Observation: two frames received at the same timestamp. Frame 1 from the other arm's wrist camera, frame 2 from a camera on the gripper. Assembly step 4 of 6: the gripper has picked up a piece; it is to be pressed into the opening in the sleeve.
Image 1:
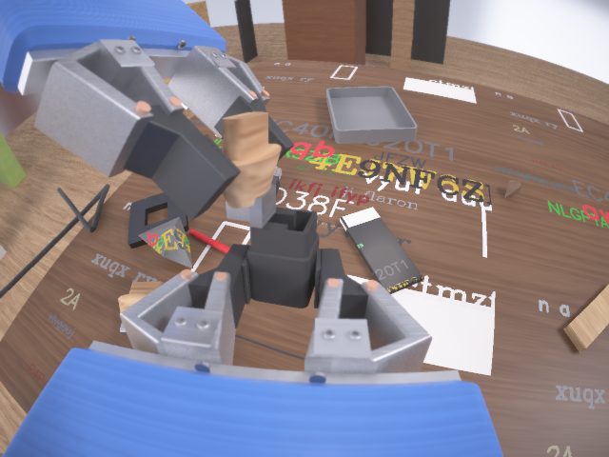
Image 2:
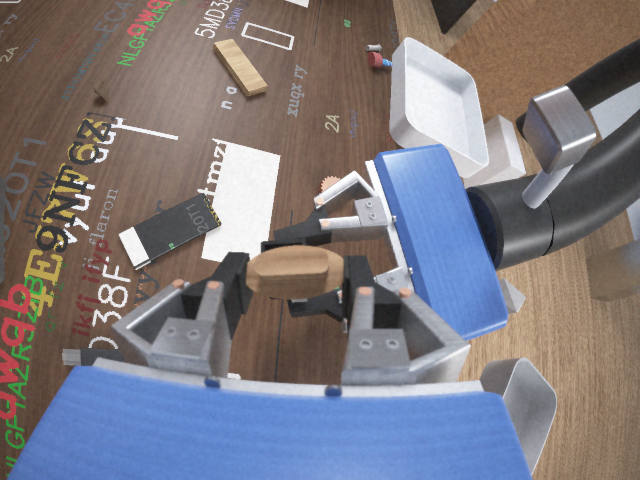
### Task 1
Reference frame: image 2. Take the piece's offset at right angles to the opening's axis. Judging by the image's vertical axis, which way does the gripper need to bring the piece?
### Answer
Up
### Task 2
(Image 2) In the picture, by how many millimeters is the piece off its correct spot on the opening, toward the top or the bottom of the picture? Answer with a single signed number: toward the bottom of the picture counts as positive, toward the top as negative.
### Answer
+13.0 mm
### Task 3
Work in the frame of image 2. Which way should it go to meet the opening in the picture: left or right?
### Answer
Left
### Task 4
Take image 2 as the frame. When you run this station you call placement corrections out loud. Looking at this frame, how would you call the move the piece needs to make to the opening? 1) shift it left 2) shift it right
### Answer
1
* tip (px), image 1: (249, 218)
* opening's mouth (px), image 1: (285, 219)
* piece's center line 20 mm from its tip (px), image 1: (248, 172)
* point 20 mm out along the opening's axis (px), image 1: (285, 175)
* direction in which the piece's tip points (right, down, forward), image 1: [-0.03, 0.91, 0.42]
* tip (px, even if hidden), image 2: (299, 284)
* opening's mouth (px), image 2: (283, 261)
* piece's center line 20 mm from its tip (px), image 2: (296, 276)
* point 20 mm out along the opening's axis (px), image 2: (279, 250)
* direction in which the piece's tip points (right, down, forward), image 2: [0.02, 0.33, 0.95]
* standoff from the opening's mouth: 2.3 mm
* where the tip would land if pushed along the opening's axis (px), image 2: (299, 285)
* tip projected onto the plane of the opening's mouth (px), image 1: (249, 223)
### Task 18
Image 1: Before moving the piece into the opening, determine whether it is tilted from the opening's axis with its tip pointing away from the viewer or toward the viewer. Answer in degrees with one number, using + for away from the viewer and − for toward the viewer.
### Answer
-1
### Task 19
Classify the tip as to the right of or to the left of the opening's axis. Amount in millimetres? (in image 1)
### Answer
15.4 mm left
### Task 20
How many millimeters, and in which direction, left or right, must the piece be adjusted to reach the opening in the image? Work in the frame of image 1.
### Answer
15.4 mm, right
